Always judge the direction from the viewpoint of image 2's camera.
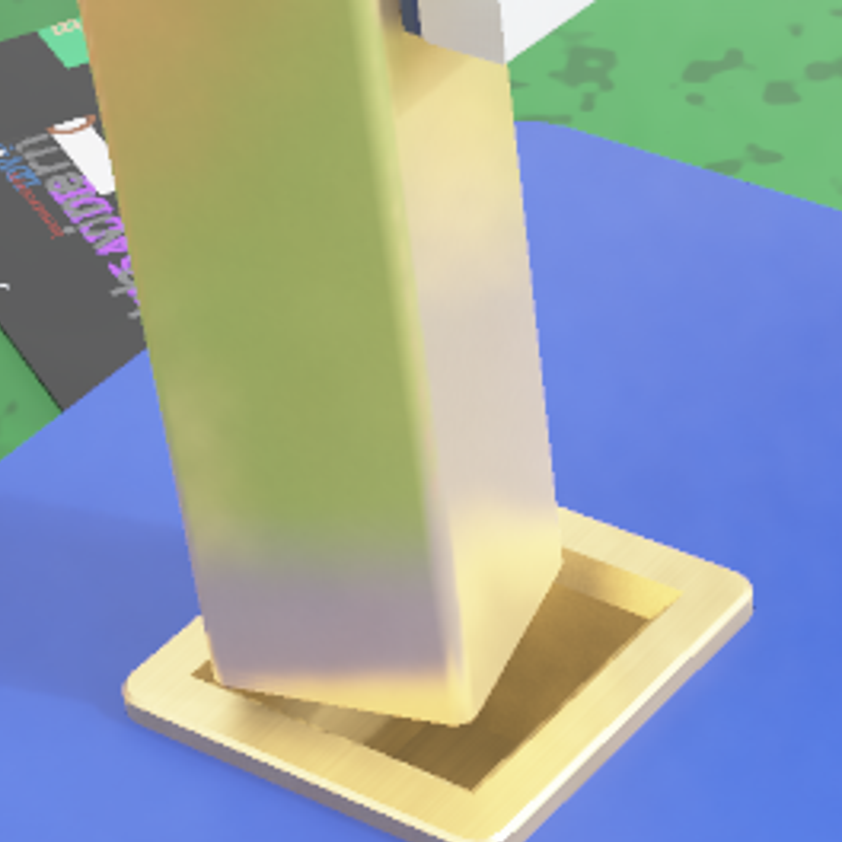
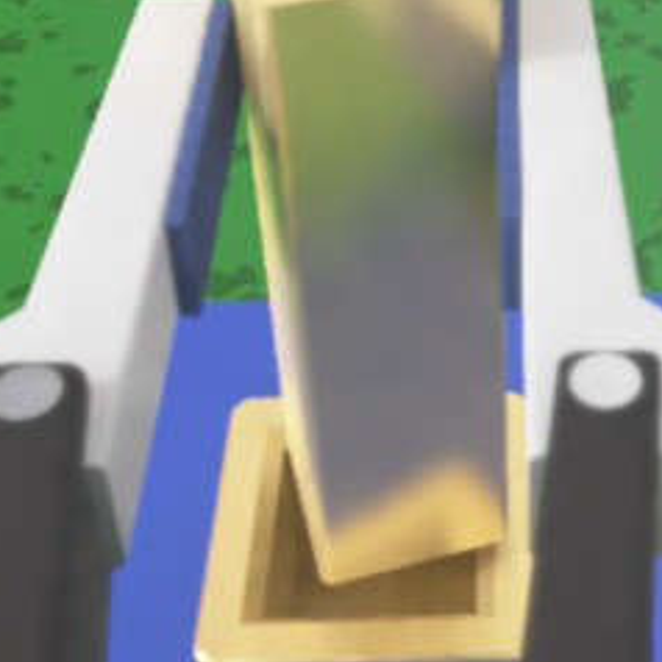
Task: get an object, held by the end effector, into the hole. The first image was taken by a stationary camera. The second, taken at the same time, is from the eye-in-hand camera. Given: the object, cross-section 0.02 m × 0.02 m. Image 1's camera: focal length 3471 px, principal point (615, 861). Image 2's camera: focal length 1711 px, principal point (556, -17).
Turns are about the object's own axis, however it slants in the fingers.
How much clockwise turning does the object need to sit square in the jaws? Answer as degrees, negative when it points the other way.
16
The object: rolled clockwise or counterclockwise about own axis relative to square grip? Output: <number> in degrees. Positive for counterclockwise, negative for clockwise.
16
